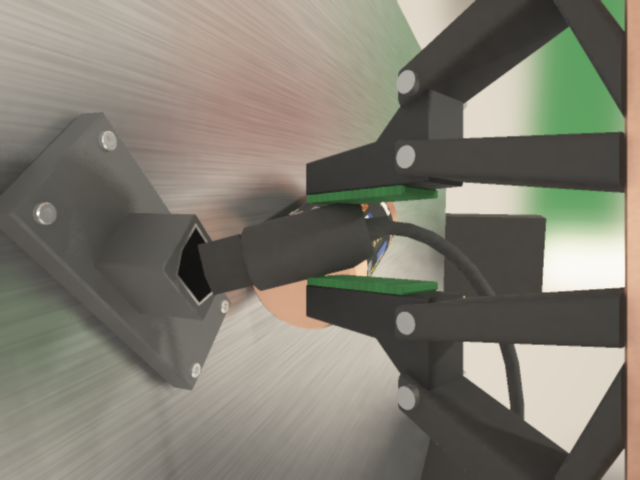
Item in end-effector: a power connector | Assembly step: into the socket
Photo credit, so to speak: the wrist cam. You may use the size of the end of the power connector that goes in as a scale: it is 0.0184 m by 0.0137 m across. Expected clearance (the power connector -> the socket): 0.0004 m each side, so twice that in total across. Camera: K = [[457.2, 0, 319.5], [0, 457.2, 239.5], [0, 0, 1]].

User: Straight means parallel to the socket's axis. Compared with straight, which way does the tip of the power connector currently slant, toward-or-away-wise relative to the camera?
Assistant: Toward the camera
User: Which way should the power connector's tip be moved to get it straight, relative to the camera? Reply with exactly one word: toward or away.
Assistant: away
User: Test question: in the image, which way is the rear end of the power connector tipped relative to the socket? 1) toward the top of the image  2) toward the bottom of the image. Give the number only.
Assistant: 1
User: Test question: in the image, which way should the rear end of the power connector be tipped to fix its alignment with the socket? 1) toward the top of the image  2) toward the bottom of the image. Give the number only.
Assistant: 2
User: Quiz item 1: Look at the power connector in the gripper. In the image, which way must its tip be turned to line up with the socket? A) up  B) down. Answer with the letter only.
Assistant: A
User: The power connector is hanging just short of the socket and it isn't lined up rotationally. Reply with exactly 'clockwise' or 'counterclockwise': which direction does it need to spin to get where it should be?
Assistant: clockwise
